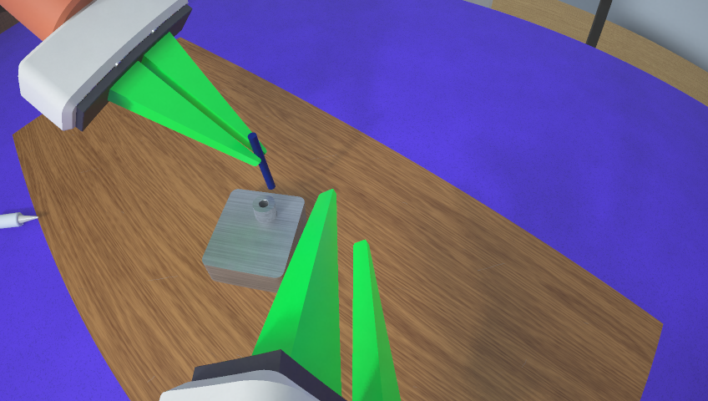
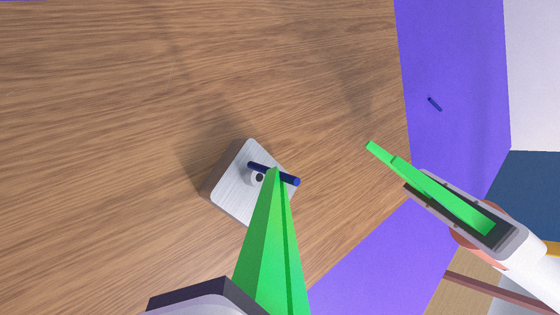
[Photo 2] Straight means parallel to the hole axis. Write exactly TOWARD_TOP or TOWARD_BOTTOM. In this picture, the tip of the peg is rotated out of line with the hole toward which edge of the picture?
TOWARD_TOP
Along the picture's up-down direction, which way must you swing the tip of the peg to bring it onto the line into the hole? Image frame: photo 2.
Downward
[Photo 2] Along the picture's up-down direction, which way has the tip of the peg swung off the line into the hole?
Upward
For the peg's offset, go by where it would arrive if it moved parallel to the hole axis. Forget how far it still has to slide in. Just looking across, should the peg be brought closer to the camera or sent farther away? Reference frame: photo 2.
farther away
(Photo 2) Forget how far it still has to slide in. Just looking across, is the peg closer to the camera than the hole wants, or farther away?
closer
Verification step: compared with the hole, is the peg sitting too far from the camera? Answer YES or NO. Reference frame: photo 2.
NO
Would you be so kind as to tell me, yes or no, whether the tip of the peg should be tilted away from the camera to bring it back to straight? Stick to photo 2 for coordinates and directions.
Yes
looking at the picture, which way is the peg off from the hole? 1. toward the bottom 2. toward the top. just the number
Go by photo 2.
2
